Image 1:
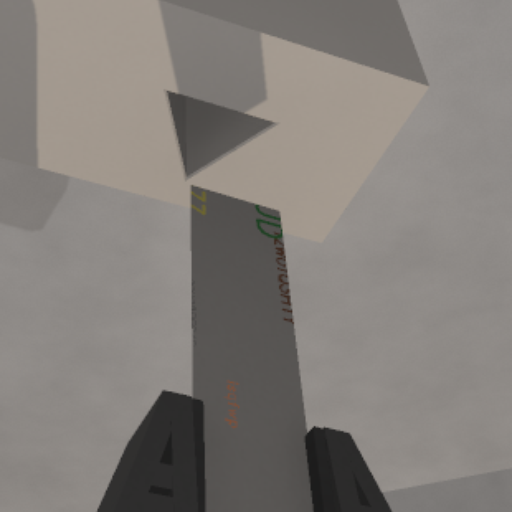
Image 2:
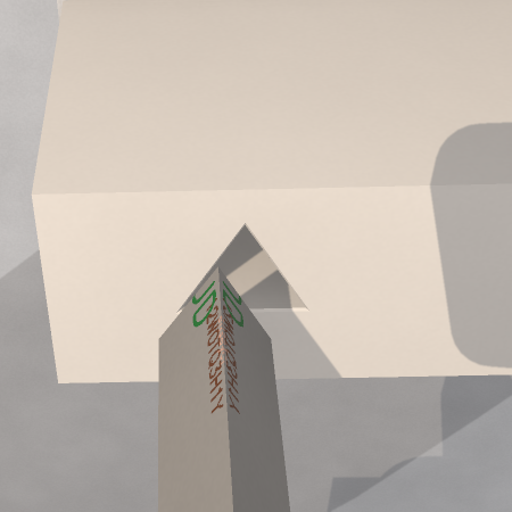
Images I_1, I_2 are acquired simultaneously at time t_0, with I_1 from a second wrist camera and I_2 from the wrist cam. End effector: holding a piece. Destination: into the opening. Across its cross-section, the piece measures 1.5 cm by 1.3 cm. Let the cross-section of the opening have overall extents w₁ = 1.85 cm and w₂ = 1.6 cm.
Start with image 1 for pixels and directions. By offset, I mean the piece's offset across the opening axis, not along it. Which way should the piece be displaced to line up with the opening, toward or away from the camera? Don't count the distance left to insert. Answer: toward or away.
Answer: toward
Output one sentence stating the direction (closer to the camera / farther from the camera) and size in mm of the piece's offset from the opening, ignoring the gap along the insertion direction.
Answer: The piece is 7.1 mm farther from the camera.
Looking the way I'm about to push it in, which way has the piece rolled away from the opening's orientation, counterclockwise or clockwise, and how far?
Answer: Clockwise, 2°.
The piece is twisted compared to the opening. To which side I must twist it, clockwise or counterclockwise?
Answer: Counterclockwise
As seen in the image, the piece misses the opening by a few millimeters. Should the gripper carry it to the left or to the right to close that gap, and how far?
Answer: To the left, 1.8 mm
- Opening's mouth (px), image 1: (209, 132)
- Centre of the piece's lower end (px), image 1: (224, 216)
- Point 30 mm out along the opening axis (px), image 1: (214, 273)
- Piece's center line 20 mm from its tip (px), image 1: (229, 318)
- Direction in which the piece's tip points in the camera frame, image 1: [0.00, -0.65, 0.76]
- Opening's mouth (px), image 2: (243, 284)
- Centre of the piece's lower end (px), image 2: (216, 315)
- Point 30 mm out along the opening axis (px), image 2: (258, 452)
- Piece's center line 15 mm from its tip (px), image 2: (220, 403)
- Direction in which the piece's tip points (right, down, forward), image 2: [0.00, -0.65, 0.76]
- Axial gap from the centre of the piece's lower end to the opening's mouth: 12.2 mm
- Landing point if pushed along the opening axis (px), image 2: (212, 254)
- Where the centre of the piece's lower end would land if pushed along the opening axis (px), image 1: (221, 164)
